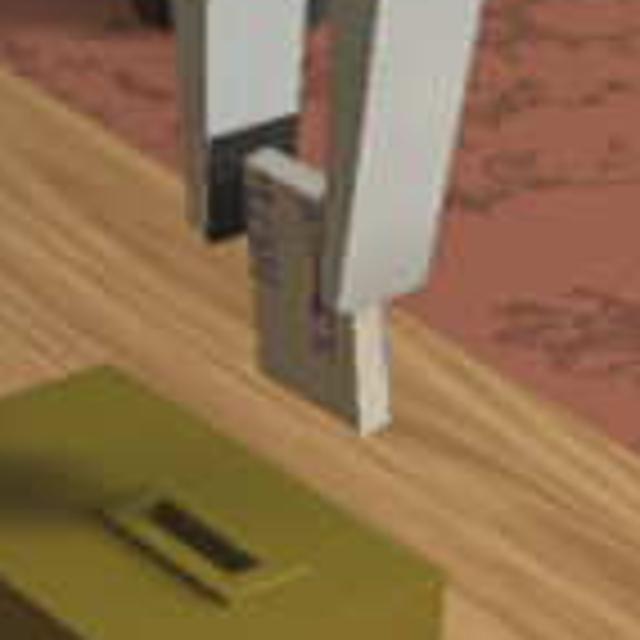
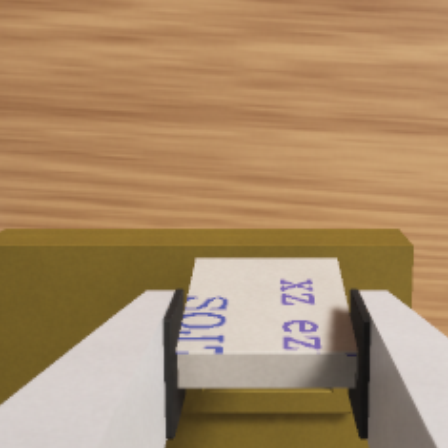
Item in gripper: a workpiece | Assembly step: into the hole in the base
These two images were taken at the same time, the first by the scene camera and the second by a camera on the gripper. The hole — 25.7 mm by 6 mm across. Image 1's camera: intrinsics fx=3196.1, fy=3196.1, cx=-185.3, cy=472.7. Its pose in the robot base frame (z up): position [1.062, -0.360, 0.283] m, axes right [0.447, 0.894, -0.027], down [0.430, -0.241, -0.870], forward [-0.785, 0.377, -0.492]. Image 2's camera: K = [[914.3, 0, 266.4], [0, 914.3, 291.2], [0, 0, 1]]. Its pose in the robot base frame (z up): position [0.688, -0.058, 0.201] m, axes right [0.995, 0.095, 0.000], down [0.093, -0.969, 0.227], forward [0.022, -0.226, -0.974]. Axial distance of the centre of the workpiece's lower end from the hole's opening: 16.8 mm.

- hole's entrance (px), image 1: [195, 534]
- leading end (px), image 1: [322, 398]
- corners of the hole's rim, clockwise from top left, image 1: [131, 506], [160, 495], [261, 563], [230, 574]
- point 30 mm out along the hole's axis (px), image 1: [201, 367]
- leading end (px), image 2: [266, 272]
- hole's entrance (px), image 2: [267, 376]
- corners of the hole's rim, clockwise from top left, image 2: [204, 362], [330, 362], [329, 390], [204, 390]
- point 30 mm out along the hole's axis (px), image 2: [267, 431]
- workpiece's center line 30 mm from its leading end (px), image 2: [266, 341]
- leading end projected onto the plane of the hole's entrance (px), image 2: [266, 255]
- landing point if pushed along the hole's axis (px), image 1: [317, 489]

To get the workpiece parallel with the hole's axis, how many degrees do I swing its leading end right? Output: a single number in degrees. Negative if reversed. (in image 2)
0

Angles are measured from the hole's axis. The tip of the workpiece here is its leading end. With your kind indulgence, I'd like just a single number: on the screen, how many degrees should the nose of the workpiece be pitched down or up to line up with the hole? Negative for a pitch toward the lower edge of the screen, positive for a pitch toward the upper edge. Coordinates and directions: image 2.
-8°

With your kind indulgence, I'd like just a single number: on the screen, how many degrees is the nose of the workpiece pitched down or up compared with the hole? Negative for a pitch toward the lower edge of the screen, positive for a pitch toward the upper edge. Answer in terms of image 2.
+8°

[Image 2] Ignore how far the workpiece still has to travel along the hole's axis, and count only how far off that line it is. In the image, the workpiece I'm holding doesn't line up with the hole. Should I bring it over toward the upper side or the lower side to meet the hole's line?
lower

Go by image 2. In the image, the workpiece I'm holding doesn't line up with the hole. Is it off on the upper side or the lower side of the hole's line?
upper

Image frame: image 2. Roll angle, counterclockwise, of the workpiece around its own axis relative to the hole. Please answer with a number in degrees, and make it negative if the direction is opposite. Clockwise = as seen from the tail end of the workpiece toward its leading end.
0
